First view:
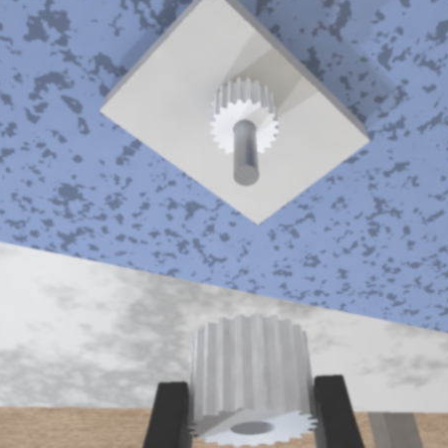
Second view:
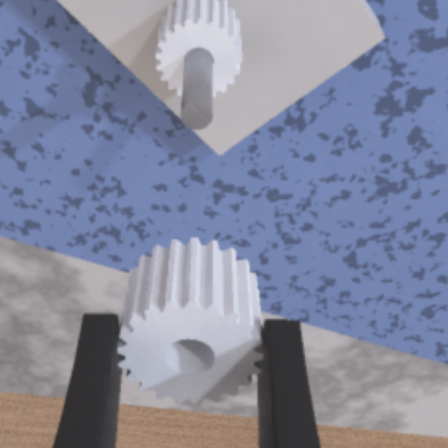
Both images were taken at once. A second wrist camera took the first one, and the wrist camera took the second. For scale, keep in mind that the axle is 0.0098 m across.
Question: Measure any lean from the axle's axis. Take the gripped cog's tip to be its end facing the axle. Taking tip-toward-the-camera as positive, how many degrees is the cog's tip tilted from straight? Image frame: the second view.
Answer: -9.8 degrees
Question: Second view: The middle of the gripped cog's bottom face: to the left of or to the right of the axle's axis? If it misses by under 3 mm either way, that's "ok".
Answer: ok
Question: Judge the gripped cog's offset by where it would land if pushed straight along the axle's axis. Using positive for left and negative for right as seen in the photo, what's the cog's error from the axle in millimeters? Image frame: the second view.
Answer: -0.7 mm
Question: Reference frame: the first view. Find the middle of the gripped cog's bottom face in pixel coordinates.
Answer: (249, 340)
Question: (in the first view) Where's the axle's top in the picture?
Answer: (246, 175)
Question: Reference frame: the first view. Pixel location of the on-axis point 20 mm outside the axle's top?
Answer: (247, 211)
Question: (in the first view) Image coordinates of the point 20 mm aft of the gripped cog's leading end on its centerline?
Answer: (252, 426)
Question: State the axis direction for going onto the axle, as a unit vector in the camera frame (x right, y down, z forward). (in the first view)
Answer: [-0.03, -0.58, 0.81]
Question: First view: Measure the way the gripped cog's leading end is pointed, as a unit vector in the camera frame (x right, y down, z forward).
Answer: [-0.04, -0.71, 0.70]
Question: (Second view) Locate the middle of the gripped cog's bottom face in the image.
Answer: (192, 291)
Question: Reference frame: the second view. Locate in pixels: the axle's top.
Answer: (196, 116)
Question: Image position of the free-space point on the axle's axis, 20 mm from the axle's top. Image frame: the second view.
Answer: (194, 156)
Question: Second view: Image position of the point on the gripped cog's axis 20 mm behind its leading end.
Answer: (189, 356)
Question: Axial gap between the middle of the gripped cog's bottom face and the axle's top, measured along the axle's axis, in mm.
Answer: 69.4 mm
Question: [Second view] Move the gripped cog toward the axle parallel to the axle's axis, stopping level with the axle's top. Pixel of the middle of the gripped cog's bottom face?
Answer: (198, 116)
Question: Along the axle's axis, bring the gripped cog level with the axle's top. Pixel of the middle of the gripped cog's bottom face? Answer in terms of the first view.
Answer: (244, 175)
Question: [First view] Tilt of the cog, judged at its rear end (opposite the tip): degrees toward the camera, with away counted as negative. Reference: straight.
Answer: -9.8°
